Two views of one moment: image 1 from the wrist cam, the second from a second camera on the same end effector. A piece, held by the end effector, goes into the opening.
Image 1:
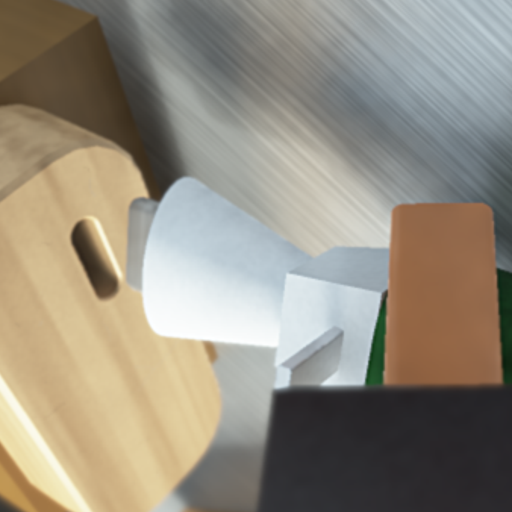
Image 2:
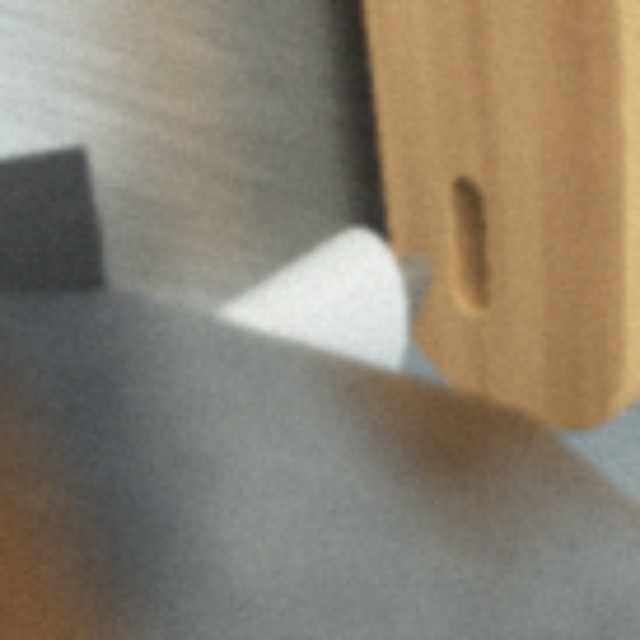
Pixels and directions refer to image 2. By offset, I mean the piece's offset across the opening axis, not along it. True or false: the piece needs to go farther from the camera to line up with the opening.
False
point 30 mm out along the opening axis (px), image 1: (289, 361)
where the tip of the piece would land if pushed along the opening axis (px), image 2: (450, 280)
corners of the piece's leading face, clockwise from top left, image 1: (128, 201), (143, 196), (139, 281), (125, 287)
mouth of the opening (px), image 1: (97, 260)
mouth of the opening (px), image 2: (467, 246)
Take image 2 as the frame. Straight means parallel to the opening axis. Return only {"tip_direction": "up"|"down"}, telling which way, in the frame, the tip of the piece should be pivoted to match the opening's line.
{"tip_direction": "up"}
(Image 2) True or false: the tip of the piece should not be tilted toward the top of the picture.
False
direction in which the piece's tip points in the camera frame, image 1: [-0.91, -0.32, 0.27]
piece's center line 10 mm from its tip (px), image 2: (321, 335)
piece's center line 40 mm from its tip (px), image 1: (441, 353)
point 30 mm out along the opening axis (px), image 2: (212, 377)
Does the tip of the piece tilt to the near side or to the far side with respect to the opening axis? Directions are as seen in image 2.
near side
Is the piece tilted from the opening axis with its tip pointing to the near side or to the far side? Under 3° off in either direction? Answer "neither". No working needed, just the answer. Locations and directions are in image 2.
near side
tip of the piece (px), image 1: (134, 242)
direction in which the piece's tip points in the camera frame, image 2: [0.89, -0.36, 0.30]
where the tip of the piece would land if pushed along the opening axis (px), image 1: (101, 226)
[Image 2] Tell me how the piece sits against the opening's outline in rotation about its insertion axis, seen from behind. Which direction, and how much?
Clockwise, 27 degrees
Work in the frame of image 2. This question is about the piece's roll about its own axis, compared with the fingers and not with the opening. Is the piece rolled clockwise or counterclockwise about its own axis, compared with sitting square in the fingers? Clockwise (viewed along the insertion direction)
clockwise
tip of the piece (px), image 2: (410, 301)
